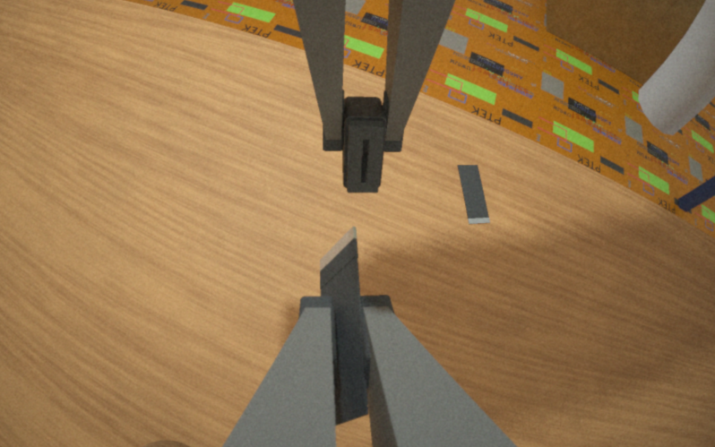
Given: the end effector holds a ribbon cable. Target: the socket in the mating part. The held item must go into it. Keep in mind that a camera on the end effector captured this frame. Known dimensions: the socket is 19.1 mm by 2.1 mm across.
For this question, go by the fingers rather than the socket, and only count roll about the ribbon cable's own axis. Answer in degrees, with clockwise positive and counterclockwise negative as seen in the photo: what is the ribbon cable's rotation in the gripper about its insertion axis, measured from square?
+30°
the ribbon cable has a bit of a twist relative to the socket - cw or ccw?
cw
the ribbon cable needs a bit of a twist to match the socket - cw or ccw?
ccw
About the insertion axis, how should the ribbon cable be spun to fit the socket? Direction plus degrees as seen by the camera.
CCW 30°
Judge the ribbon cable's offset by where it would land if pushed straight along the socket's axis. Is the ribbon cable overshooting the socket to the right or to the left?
left
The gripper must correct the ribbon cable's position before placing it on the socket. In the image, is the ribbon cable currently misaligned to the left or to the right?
To the left
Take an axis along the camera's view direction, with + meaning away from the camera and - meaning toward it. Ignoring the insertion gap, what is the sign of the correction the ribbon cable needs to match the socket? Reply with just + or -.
+
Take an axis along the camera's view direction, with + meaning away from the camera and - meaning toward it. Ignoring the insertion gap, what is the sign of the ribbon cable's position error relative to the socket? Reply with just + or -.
-
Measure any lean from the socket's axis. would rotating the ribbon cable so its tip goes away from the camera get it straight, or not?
yes
